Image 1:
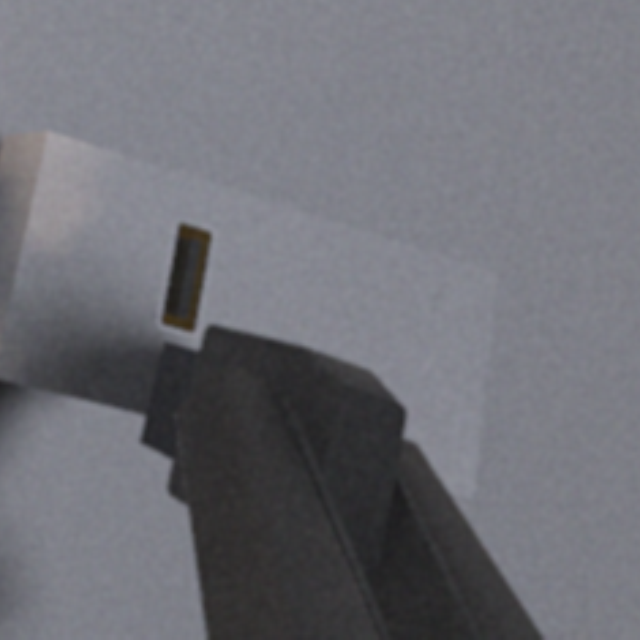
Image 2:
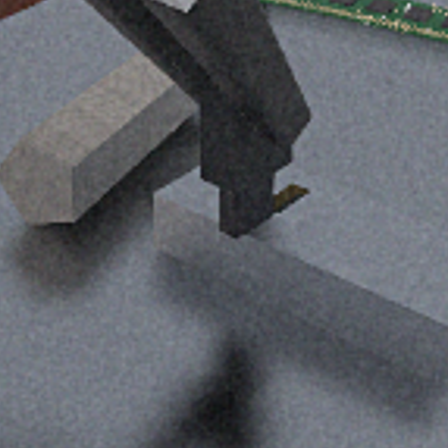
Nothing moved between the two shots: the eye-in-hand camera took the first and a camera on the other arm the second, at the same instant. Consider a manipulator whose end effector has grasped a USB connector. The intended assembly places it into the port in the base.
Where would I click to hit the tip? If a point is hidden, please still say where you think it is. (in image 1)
(167, 396)
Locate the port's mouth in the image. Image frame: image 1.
(186, 277)
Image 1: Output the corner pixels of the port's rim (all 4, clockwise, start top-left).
(178, 221), (213, 231), (195, 334), (159, 324)
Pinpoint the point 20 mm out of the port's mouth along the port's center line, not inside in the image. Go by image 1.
(295, 295)
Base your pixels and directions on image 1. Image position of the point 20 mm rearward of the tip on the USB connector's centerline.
(264, 436)
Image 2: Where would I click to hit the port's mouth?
(285, 198)
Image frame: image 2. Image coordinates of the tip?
(247, 224)
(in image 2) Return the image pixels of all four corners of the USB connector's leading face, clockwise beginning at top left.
(219, 232), (257, 209), (274, 216), (236, 240)
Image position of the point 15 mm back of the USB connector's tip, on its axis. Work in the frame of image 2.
(247, 157)
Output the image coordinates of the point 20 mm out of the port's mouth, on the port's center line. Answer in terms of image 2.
(293, 113)
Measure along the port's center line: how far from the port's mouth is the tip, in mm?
0.4 mm
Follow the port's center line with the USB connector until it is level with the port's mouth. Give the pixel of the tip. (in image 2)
(247, 225)
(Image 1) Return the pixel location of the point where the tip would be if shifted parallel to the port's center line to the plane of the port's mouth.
(165, 395)
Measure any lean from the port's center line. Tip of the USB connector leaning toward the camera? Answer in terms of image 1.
No
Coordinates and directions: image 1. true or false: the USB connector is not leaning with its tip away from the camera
false
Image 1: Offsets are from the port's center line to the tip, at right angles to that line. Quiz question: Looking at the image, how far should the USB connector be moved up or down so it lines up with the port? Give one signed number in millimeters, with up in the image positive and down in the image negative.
+14.0 mm
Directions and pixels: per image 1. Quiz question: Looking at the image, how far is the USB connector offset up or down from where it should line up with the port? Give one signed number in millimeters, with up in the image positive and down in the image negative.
-14.0 mm
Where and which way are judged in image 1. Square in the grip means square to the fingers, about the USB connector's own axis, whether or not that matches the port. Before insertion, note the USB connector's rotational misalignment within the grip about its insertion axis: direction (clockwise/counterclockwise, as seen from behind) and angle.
Counterclockwise, 3°
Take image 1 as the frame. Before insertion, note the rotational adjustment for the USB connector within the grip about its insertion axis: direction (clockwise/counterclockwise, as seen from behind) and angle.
Clockwise, 3°
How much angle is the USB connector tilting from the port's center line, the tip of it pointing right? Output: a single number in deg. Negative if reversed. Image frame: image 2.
+3
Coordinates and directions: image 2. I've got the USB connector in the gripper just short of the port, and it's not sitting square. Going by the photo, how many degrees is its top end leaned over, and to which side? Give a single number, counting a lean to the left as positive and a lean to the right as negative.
3°
